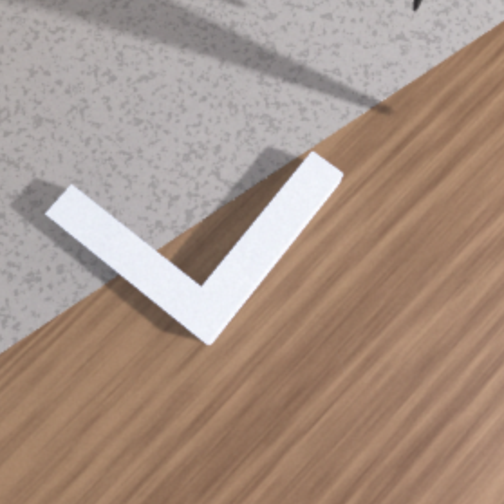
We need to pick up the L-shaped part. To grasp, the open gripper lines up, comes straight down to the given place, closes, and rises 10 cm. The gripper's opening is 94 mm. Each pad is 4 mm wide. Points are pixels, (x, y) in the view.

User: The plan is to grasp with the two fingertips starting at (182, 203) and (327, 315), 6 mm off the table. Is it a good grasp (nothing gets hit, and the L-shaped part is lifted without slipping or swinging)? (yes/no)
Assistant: yes
